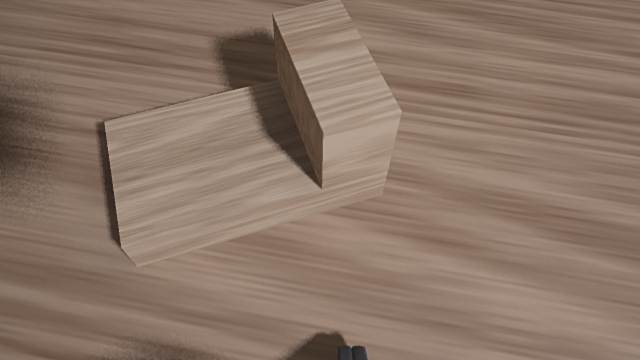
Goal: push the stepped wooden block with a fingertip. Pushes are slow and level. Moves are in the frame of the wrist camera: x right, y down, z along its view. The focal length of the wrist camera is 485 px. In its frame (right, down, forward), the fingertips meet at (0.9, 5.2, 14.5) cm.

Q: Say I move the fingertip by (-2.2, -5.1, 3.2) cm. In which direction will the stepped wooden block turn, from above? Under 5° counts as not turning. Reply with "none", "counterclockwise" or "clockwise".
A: none
